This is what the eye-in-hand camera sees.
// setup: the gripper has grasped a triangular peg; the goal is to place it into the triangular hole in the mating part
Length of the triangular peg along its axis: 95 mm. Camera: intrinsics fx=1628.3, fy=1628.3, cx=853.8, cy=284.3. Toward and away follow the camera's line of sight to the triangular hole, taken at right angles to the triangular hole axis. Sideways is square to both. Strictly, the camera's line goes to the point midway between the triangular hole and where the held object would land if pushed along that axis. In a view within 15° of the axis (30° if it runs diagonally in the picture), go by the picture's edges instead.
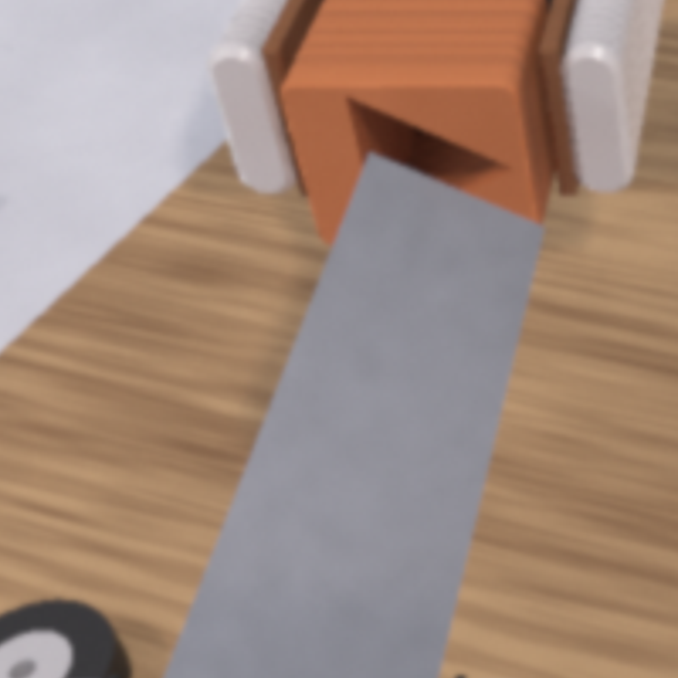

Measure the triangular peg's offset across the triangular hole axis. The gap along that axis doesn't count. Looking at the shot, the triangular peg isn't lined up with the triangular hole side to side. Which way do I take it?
Left

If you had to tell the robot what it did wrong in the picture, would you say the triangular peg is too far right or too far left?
I'd say it's too far right.

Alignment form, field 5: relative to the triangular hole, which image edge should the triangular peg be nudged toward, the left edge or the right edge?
Left edge

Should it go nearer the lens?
No
